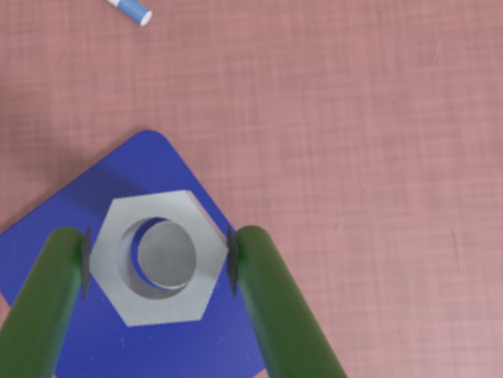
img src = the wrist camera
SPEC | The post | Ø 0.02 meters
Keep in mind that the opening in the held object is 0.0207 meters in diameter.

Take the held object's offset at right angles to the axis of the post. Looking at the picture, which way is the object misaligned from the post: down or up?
Up

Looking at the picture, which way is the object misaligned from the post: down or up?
Up
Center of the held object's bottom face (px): (165, 252)
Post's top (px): (170, 254)
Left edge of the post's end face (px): (139, 254)
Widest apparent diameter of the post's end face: 64 px
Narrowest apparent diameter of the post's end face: 62 px
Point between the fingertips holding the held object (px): (158, 249)
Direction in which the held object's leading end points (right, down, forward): [0.18, 0.11, 0.98]
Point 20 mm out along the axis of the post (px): (166, 260)

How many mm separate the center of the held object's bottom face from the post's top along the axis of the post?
Unclear from nearly end-on: roughly 0 to 18 mm. A side view would help.
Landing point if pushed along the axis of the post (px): (166, 251)
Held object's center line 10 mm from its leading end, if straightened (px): (163, 254)
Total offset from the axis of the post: 2 mm
